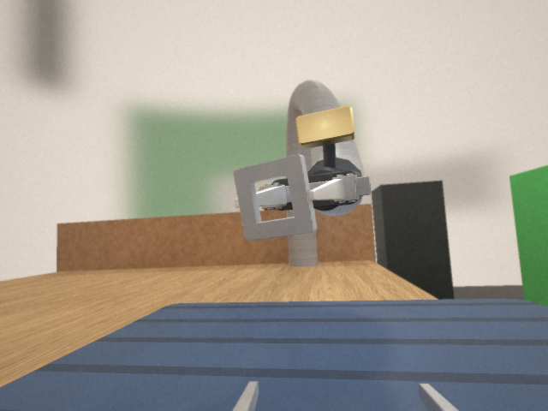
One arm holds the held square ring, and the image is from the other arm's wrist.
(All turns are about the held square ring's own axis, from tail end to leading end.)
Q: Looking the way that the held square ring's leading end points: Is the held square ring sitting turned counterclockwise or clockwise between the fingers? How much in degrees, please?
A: clockwise, 4°

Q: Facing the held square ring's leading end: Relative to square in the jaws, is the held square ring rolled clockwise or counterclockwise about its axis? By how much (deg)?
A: counterclockwise, 4°

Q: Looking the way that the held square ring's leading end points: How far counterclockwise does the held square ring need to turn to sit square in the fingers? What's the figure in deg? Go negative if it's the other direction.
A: 4
